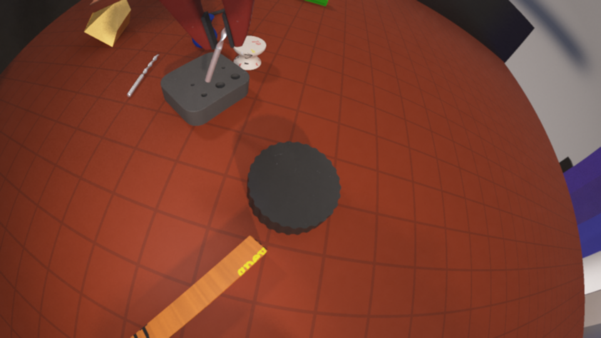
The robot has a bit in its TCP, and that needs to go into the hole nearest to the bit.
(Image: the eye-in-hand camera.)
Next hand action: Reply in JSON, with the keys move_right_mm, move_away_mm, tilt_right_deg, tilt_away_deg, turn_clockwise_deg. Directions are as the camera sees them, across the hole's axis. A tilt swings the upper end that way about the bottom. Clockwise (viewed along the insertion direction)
{"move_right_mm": -3.1, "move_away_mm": 1.5, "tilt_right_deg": -18, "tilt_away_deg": -5, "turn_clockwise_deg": 0}
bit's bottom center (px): (207, 81)
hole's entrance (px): (204, 94)
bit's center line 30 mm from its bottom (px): (221, 39)
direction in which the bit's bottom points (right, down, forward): [-0.48, 0.57, 0.66]
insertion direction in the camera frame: [-0.24, 0.47, 0.85]
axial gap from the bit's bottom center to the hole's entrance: 0.0131 m
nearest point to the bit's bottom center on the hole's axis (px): (202, 80)
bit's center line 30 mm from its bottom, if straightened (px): (205, 41)
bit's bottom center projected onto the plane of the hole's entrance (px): (208, 95)
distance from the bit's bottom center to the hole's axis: 0.0034 m
